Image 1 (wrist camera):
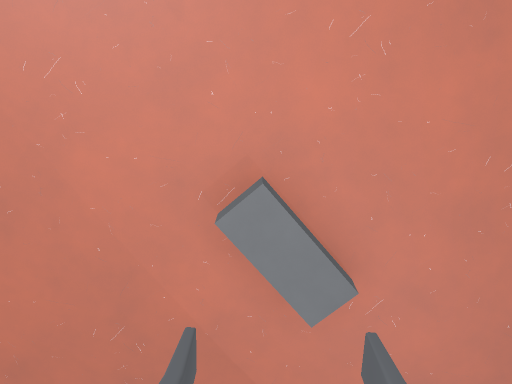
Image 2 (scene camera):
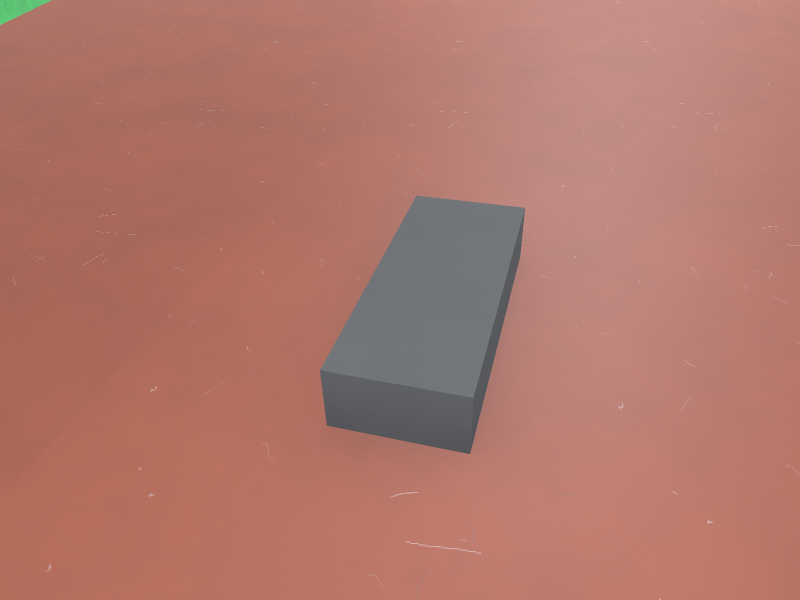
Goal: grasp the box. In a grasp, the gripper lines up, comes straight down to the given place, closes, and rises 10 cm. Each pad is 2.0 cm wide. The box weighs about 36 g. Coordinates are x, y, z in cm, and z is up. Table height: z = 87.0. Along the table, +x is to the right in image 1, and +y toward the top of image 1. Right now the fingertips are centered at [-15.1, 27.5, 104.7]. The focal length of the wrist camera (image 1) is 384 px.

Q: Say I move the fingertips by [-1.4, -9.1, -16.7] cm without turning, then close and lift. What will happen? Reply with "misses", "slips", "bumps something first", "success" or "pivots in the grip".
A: misses
